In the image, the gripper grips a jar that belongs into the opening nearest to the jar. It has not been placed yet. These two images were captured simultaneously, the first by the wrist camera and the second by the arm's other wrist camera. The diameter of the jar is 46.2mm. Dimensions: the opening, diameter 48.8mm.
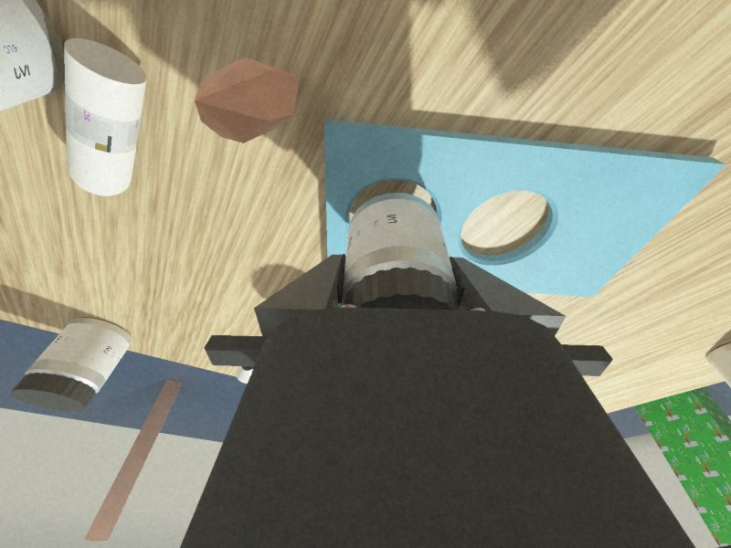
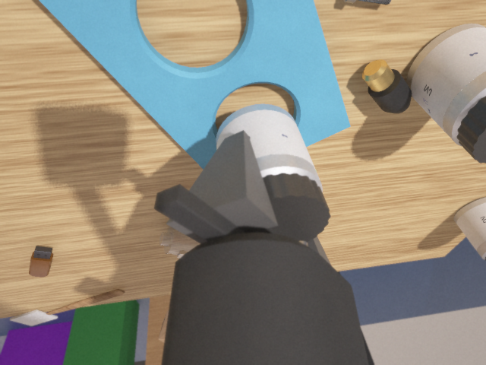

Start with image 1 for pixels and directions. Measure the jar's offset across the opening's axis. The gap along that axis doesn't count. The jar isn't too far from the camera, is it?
No, it isn't.
